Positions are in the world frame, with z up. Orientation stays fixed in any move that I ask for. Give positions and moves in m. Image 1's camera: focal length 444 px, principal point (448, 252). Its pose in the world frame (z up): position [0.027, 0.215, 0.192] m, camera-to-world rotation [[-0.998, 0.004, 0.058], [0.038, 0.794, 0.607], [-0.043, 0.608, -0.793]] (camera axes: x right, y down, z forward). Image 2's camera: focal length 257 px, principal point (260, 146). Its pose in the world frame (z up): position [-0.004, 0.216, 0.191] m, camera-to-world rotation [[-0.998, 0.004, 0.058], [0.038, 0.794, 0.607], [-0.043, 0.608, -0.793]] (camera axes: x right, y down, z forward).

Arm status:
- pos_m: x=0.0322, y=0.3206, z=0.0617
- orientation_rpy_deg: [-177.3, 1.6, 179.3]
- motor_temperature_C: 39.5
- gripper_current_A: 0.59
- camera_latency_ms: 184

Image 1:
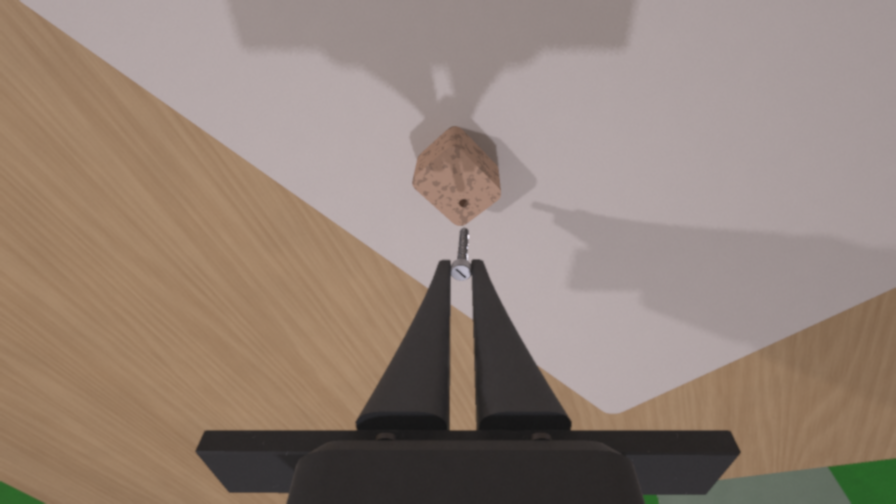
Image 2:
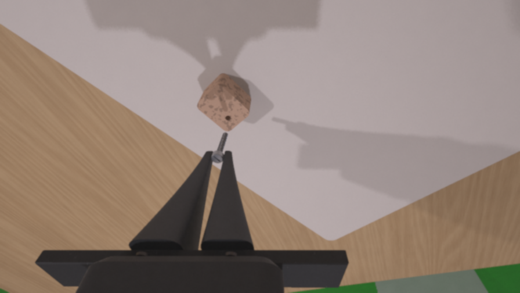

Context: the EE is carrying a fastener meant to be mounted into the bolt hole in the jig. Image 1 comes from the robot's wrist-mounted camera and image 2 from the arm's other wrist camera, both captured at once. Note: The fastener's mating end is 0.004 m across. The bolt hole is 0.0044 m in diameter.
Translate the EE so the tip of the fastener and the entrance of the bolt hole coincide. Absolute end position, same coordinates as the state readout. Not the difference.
x=0.0328, y=0.3185, z=0.0429
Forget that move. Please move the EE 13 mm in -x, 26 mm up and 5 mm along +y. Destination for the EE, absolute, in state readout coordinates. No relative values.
x=0.0192, y=0.3256, z=0.0877
